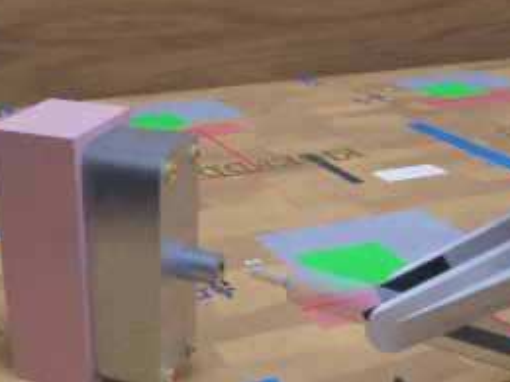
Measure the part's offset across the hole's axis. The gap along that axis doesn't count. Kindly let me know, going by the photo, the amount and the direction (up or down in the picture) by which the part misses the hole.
Up, 1.1 mm

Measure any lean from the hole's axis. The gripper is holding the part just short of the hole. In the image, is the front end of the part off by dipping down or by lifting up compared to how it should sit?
up

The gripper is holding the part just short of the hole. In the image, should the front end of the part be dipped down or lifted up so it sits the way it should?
down

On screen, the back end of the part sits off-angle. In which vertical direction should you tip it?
Up

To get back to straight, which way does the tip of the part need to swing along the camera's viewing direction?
Toward the camera

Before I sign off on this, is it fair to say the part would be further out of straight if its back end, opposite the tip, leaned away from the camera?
No

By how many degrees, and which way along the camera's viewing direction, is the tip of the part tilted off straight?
20° away from the camera

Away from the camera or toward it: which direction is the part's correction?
Away from the camera.

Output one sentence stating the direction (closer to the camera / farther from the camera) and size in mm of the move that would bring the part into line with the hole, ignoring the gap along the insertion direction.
Move it 3.7 mm farther from the camera.
